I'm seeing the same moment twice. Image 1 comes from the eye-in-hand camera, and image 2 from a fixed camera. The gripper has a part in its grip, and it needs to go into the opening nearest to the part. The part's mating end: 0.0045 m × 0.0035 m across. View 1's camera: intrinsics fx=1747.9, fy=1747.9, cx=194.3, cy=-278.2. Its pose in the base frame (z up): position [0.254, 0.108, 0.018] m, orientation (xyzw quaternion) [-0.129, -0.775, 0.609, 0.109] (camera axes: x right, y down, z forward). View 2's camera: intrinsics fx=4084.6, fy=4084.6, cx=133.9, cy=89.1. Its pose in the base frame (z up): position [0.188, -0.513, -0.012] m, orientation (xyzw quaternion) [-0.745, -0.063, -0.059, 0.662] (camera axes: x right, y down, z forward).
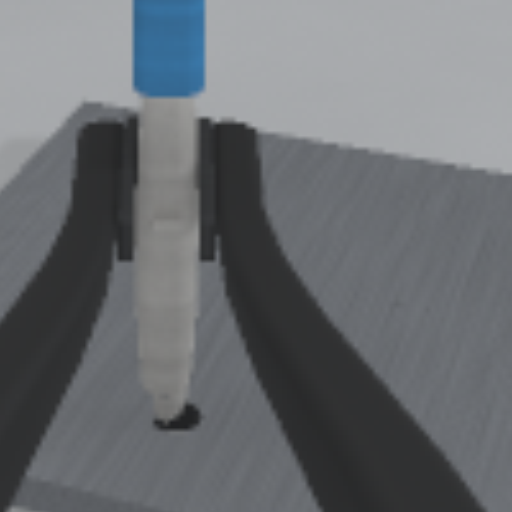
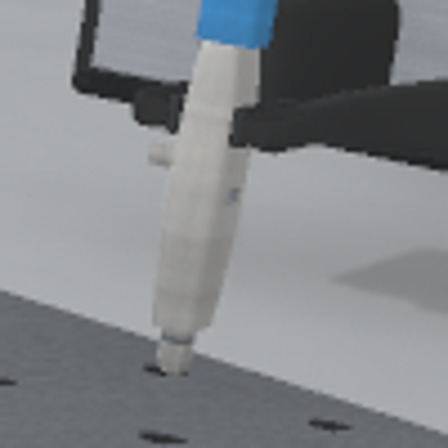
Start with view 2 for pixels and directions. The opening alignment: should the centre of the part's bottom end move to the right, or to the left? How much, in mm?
Left, 0.9 mm
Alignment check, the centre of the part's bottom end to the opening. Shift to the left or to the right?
Left
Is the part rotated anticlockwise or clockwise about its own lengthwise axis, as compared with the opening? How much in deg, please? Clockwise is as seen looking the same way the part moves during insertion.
Unclear from this view: probably between 10 degrees clockwise and 33 degrees anticlockwise. A closer look or another angle would help.
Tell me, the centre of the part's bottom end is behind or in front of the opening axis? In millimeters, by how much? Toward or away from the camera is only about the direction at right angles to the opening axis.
In front, 0.6 mm
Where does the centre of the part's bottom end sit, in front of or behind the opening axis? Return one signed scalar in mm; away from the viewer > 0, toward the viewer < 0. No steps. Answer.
-0.6
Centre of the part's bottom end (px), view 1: [165, 413]
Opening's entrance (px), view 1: [175, 416]
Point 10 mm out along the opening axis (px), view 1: [176, 333]
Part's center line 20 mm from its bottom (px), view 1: [167, 245]
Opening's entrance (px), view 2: [165, 371]
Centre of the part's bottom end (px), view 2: [173, 372]
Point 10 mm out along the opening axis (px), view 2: [180, 287]
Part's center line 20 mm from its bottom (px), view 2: [203, 204]
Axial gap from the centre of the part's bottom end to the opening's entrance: 0.2 mm
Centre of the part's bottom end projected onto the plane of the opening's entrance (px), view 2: [173, 374]
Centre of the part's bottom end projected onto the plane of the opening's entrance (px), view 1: [165, 414]
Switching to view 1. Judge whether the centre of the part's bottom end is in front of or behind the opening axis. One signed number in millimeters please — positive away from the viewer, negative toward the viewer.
0.3
